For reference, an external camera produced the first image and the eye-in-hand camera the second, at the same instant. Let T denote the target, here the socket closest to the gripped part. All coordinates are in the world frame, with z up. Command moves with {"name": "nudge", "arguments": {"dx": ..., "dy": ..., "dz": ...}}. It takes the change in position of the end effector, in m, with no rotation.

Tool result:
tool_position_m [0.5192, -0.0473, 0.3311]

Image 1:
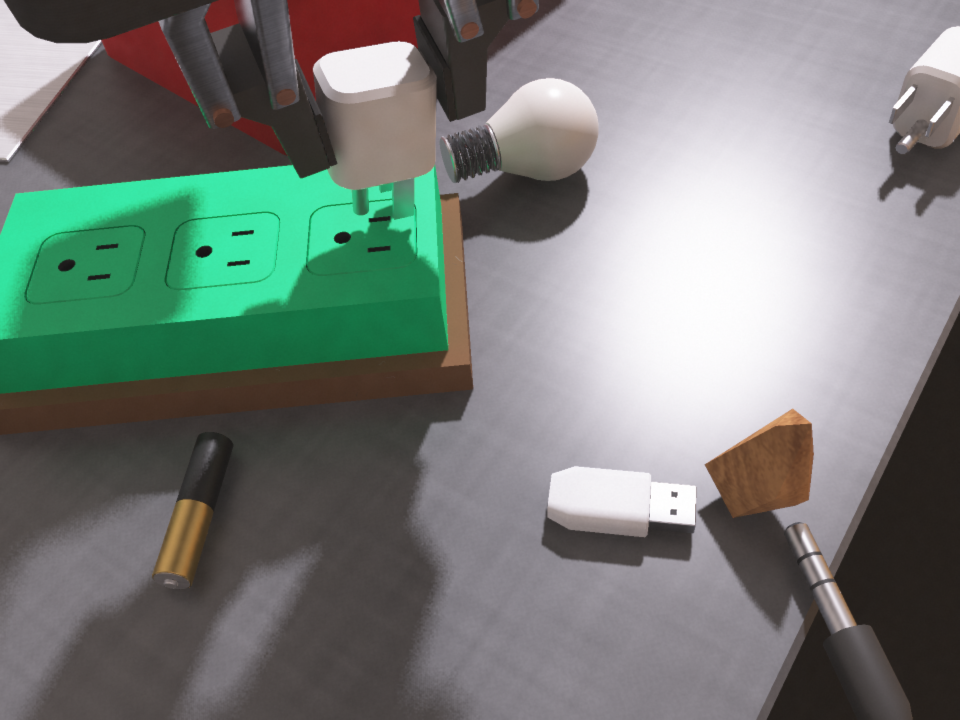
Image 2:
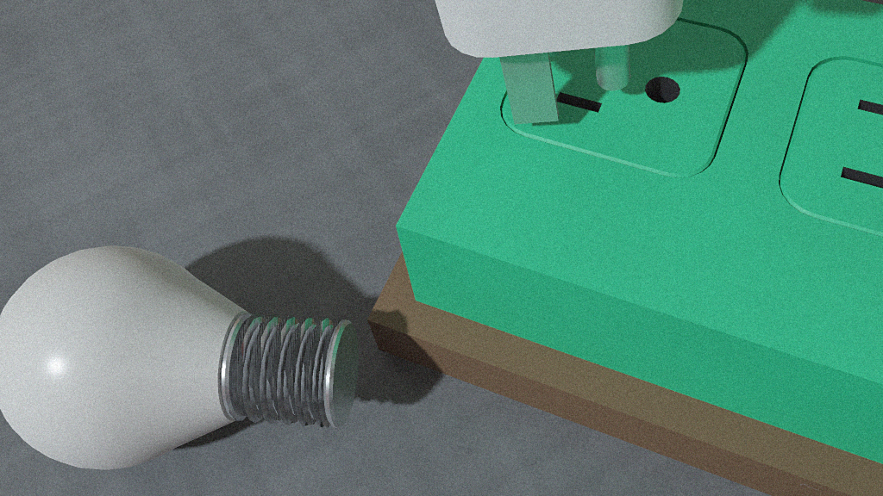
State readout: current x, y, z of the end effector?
[0.5192, -0.0473, 0.3311]
